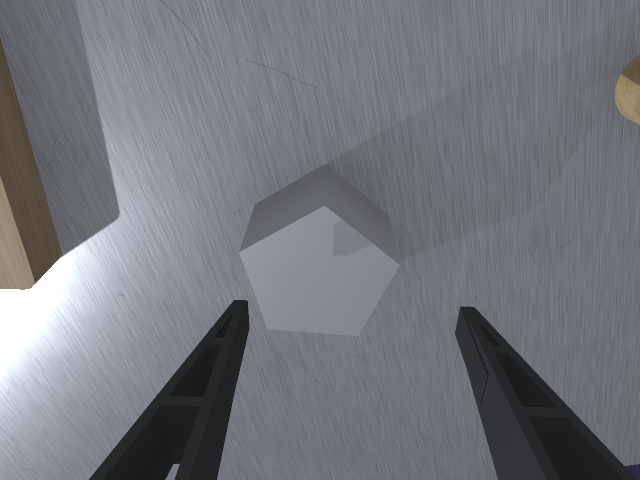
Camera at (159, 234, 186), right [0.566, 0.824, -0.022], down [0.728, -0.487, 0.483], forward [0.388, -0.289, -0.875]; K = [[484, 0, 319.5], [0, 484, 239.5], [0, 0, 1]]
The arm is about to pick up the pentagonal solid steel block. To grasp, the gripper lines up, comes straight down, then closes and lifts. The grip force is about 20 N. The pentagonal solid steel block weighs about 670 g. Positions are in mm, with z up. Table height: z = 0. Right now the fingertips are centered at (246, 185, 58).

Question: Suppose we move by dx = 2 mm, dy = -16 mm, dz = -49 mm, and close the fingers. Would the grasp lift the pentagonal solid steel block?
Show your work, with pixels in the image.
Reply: Open fingertips: (239, 263) and (399, 268)
Their height above the table: 9 mm
Way in: clear.
The fingers overlap it by 31 mm from their tips.
Width at the pads: 46 mm
Once gripped, the pads press on it about 20° from head-on.
Weight: about 670 g
Center of mass: (319, 252), 13 mm horizontally from the middle of where it's gripped
The pads can hold that.
Answer: Yes.
